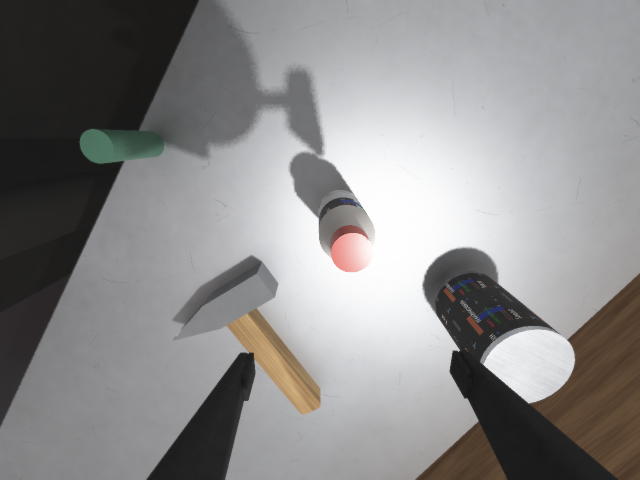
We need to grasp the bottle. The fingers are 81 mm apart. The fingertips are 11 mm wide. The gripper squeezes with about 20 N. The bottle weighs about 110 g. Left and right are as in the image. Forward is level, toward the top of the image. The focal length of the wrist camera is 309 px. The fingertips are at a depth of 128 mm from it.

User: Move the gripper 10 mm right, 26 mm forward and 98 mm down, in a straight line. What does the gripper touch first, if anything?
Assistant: Nothing

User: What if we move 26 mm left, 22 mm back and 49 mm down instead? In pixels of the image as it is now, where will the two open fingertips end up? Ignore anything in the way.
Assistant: (228, 335) and (367, 333)

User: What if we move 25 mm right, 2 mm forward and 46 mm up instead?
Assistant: (314, 474) and (611, 471)
